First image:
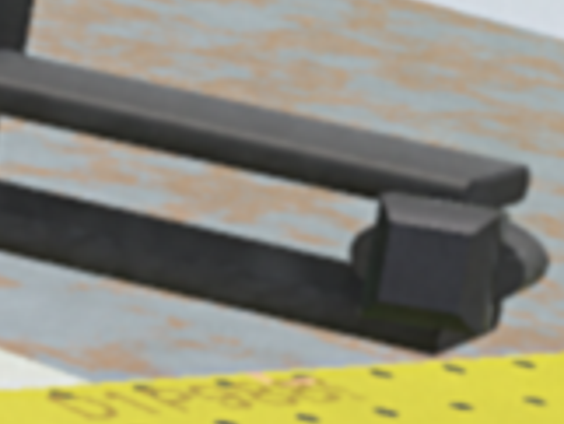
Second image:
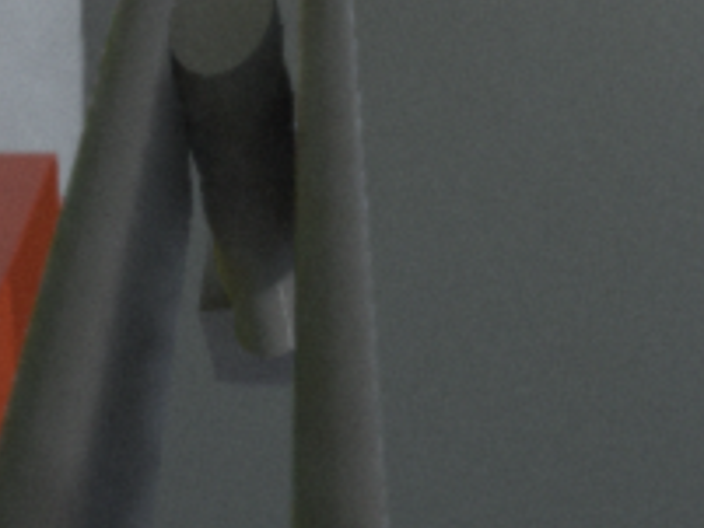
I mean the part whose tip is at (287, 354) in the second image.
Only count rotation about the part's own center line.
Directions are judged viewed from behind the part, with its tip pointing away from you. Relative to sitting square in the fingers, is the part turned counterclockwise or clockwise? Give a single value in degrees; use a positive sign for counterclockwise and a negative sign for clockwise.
-2
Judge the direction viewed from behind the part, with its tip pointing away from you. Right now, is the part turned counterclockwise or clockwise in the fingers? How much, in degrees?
Clockwise, 2°
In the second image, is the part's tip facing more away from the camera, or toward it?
Away
